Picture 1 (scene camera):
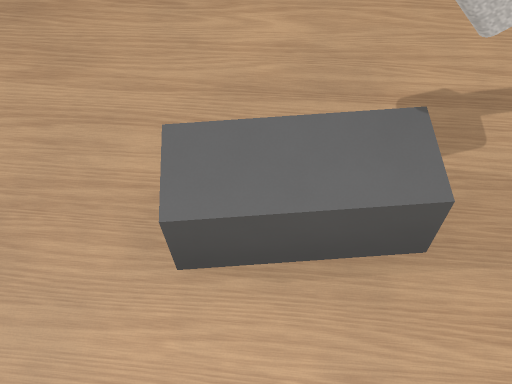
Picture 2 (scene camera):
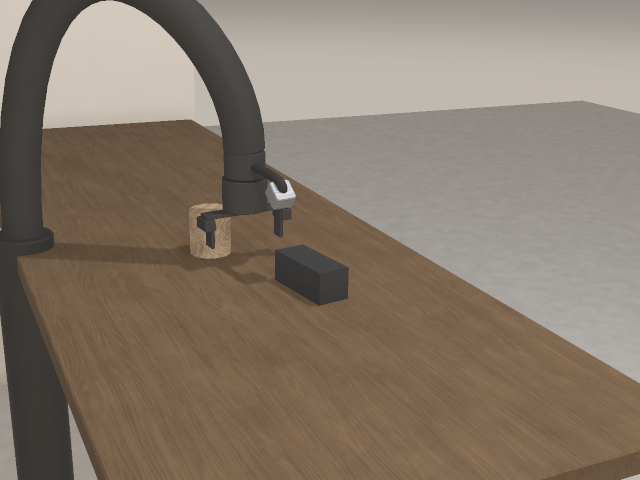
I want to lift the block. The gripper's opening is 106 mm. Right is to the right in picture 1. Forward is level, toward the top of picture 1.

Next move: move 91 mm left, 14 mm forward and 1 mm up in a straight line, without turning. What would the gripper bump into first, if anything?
The block
